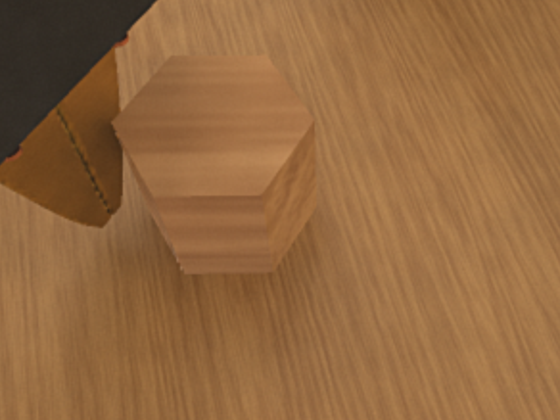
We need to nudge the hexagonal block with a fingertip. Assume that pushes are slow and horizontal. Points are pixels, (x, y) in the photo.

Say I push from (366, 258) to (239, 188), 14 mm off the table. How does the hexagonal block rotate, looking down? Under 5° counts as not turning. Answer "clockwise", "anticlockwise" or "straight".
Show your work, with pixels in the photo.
In the photo, it goes mostly left.
The center of mass is at (223, 168). Projected to the push's height, it's at (226, 180).
The push's line passes through the center of mass.
Pushing left, through the center of mass, slides it with almost no turn.
Answer: straight
